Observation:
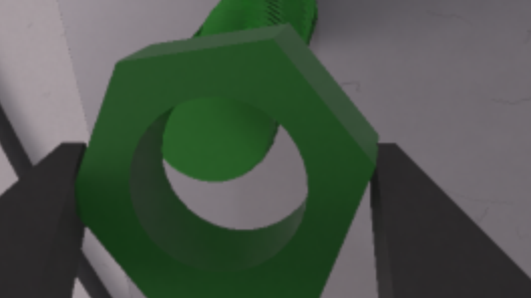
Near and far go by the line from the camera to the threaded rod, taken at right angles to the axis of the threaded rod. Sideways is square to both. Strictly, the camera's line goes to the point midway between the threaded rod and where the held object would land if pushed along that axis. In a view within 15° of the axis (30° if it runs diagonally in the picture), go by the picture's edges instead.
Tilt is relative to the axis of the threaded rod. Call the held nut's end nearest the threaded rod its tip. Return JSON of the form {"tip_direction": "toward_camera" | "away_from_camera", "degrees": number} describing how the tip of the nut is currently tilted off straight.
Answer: {"tip_direction": "away_from_camera", "degrees": 8}
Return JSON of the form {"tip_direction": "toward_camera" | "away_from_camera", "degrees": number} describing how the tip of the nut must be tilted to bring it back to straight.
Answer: {"tip_direction": "toward_camera", "degrees": 8}
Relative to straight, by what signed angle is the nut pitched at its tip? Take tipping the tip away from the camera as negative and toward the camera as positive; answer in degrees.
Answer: -8°
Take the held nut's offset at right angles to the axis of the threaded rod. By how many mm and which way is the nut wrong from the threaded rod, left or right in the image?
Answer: 5 mm right
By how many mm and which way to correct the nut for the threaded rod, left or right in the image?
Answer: 5 mm left
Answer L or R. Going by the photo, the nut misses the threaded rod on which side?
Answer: R
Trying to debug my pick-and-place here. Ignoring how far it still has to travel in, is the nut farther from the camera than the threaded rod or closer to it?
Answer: Closer
